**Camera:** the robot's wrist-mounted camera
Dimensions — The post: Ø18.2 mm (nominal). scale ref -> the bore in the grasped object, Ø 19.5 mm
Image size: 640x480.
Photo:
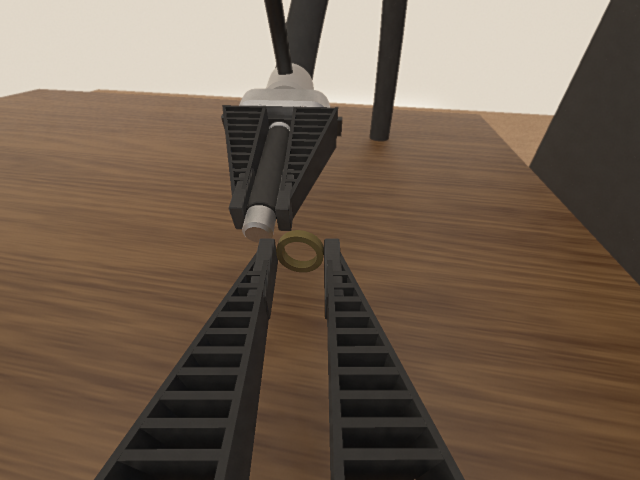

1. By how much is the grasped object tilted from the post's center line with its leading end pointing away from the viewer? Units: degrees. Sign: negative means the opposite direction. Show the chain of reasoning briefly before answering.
Leading end at (301, 248)
10 mm back along its center line: (298, 260)
If it were straight, that would be at (299, 263)
The difference has a component of 2.0 px toward the viewer
At about 1.04 px/mm, that's 2.0 / 1.04 = 1.9 mm
Its back end leans asin(1.9 / 10) = 11° that way, so its leading end points away from the viewer
=> 11
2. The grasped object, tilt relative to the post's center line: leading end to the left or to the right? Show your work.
Leading end at (301, 248)
10 mm back along its center line: (298, 260)
If it were straight, that would be at (299, 263)
The difference has a component of 2.1 px to the left
At about 1.82 px/mm, that's 2.1 / 1.82 = 1.2 mm
Its back end leans asin(1.2 / 10) = 7° that way, so its leading end points to the right
=> Right
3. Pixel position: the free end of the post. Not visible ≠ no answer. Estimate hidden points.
(257, 235)
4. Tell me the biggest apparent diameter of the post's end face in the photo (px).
25 px
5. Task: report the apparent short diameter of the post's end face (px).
15 px
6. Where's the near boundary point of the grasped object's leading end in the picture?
(305, 230)
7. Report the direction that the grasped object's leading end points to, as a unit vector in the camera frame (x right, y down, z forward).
[0.12, -0.63, 0.77]
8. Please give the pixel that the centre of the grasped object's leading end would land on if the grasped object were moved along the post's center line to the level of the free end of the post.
(302, 238)
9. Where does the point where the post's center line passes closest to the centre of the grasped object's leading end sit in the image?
(254, 244)
